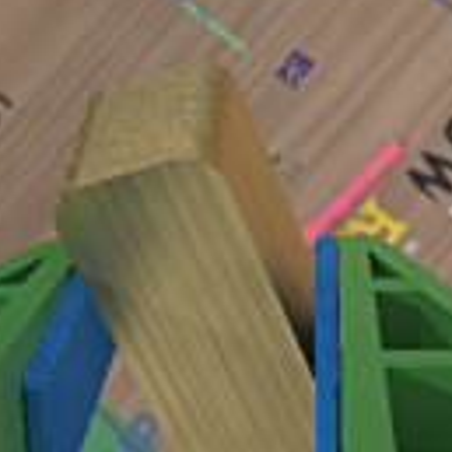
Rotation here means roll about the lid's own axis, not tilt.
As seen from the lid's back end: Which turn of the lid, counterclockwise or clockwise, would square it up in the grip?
Clockwise
